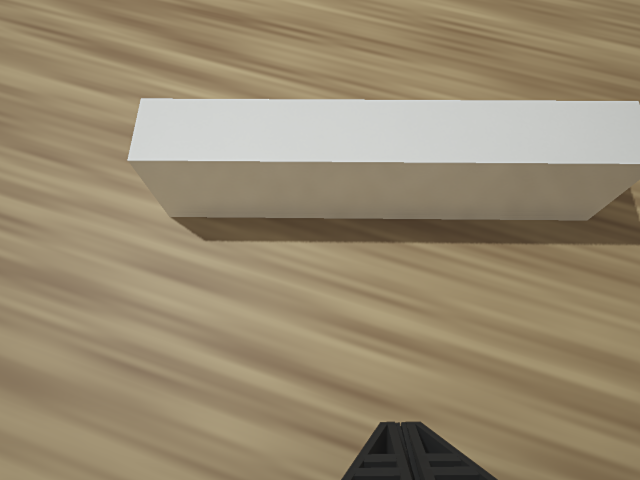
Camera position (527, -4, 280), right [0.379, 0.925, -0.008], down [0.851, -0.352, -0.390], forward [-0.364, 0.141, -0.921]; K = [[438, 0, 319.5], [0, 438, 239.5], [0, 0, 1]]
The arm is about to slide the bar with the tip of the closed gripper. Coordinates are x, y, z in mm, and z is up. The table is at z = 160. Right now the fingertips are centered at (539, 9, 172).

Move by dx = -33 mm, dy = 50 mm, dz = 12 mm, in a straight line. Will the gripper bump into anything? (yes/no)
no

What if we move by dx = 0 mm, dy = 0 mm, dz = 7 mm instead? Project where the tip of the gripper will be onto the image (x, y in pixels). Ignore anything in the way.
(404, 453)

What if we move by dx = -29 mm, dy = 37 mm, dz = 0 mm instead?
(478, 273)

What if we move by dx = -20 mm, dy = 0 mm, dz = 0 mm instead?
(361, 365)

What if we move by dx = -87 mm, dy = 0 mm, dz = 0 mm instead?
(266, 147)

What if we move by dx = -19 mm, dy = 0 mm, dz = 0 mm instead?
(363, 371)
